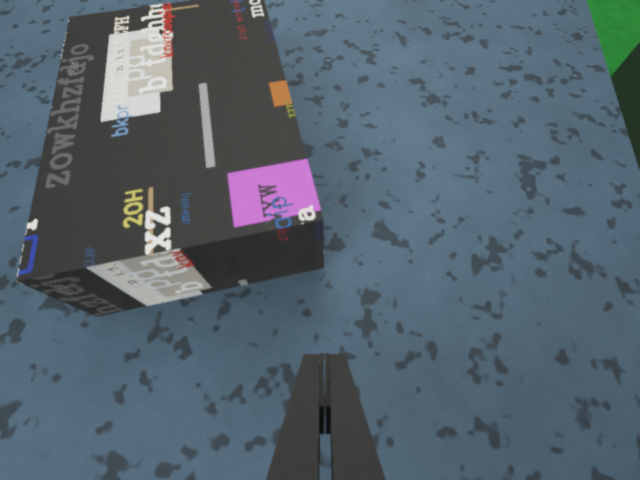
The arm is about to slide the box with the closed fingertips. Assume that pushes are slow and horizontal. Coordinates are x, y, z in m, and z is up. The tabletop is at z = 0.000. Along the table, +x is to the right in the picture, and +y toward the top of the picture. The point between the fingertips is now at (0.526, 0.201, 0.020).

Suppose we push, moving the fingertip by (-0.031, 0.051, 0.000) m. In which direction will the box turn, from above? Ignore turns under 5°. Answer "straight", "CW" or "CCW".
straight
